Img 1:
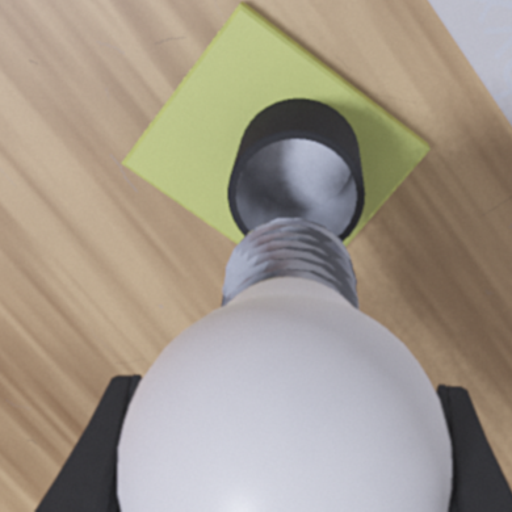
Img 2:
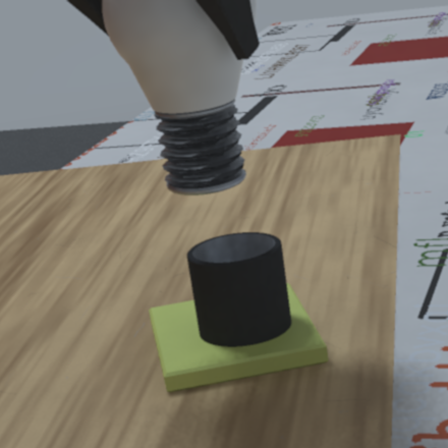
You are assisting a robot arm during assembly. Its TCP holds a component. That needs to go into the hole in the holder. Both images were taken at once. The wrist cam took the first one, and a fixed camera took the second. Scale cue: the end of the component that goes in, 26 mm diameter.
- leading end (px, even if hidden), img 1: [291, 274]
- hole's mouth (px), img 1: [296, 196]
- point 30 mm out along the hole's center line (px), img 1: [291, 254]
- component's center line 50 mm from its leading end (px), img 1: [286, 437]
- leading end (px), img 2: [206, 182]
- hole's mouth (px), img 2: [233, 247]
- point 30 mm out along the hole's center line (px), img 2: [220, 157]
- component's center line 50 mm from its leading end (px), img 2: [182, 22]
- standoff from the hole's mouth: 24.0 mm
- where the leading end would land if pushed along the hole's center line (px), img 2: [217, 254]
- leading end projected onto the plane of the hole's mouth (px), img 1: [294, 226]
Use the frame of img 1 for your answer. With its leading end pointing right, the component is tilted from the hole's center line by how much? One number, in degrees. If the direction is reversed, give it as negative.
-1
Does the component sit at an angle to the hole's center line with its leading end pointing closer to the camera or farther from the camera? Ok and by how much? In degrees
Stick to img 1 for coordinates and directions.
closer, 1°
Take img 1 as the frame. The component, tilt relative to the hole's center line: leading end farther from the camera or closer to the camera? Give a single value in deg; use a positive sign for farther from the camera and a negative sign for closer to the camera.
-1
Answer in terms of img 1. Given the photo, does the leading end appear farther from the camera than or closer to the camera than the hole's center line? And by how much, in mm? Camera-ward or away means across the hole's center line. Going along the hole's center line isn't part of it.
farther, 7.2 mm
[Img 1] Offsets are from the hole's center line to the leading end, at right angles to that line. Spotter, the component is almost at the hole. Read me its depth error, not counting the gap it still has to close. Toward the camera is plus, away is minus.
-7.2 mm
